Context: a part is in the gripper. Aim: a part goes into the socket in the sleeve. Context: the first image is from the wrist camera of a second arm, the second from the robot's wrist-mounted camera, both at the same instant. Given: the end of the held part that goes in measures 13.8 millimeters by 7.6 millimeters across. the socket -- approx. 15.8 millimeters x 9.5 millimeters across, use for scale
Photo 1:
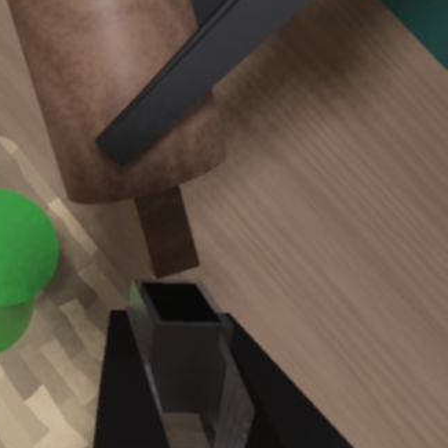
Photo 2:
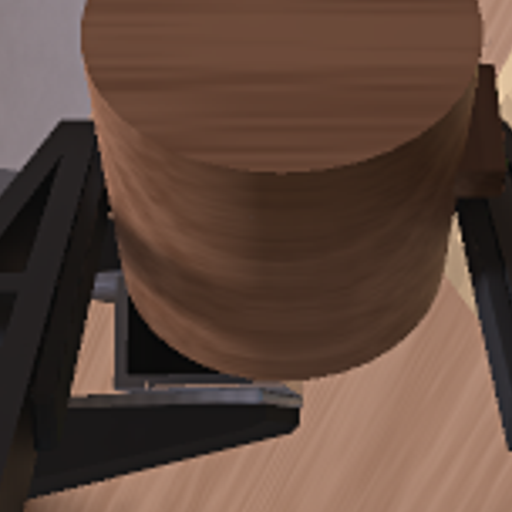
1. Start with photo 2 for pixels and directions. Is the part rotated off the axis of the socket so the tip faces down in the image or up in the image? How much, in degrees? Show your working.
Tip at [284, 324]
50 mm back along its center line: [281, 38]
If it were straight, that would be at [214, 253]
The difference has a component of 223.0 px up in the image
At about 12.88 px/mm, that's 223.0 / 12.88 = 17.3 mm
Its tail end leans asin(17.3 / 50) = 20° that way, so its tip points down in the image
So: Down, 20 degrees
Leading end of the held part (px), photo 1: [169, 262]
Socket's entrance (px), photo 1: [179, 301]
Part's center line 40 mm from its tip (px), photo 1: [106, 34]
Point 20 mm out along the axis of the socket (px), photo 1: [195, 182]
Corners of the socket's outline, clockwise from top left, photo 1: [141, 281], [195, 283], [222, 322], [161, 321]
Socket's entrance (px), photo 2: [198, 328]
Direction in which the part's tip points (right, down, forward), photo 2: [0.00, 0.64, 0.77]
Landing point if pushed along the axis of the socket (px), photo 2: [287, 327]
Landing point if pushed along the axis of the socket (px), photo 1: [167, 278]
